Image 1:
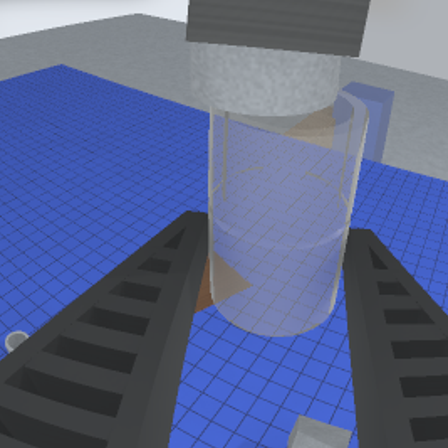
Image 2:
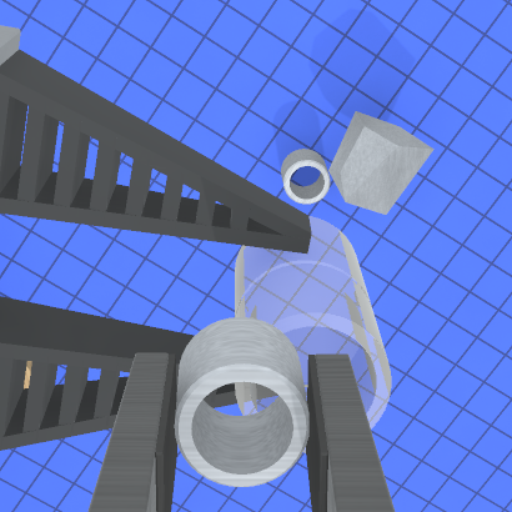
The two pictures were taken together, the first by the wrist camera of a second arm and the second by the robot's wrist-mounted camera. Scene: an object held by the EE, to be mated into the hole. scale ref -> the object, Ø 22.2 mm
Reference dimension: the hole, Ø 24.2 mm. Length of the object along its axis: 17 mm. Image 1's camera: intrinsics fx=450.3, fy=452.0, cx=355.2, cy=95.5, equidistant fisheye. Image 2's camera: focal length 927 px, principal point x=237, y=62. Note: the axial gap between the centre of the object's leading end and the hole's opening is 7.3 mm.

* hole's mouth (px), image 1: x=290, y=101
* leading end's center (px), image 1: x=263, y=88
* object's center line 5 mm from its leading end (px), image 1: x=265, y=55
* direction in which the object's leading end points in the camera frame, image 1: [-0.11, 0.94, 0.32]
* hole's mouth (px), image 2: x=313, y=384
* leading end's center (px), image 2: x=239, y=374
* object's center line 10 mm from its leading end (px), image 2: x=241, y=404
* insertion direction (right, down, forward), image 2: [0.00, -0.22, 0.97]
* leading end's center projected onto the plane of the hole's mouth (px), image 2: x=239, y=352
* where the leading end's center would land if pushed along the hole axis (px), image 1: x=259, y=132
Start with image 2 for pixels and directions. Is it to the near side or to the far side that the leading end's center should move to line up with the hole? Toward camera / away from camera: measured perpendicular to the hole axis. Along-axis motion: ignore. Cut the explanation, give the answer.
far side
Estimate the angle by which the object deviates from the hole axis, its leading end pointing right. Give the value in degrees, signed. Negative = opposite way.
-1.2
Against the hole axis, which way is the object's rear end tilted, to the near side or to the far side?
near side
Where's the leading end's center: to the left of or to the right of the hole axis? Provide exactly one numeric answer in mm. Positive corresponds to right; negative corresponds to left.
-13.4
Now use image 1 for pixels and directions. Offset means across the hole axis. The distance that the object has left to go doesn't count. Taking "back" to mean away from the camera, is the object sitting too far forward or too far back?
too far forward
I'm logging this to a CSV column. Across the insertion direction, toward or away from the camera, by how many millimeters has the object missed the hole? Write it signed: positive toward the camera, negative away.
14.7
